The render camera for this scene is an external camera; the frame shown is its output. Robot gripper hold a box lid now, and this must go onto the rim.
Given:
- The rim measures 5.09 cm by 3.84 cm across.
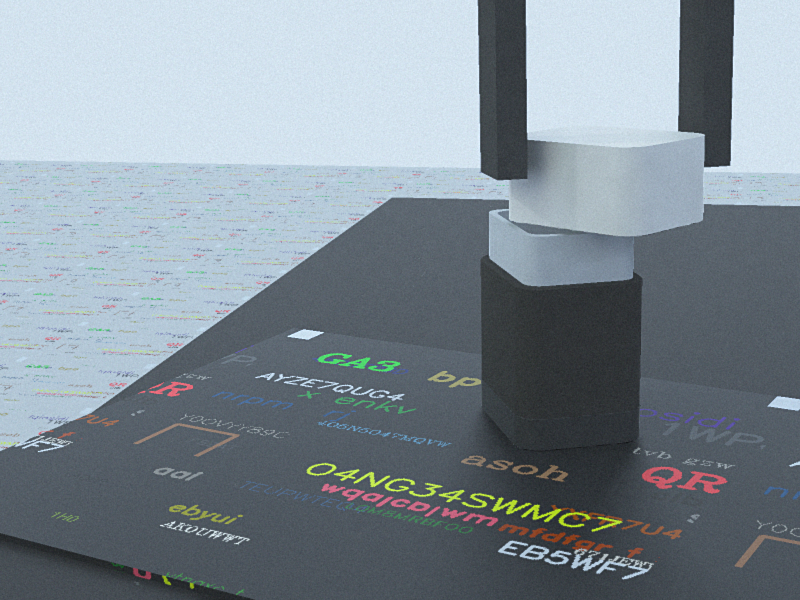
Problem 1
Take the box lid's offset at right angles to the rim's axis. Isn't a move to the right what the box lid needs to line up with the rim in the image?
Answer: No
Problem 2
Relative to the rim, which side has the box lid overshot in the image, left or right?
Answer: Right
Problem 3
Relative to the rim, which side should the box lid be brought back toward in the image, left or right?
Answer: Left
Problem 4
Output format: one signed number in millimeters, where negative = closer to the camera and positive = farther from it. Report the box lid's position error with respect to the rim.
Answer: -9.3
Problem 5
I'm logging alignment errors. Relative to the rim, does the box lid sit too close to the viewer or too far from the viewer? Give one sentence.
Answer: It sits too close to the viewer.
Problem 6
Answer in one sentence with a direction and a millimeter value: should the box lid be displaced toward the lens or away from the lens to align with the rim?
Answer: It should be displaced 9.3 mm away from the lens.
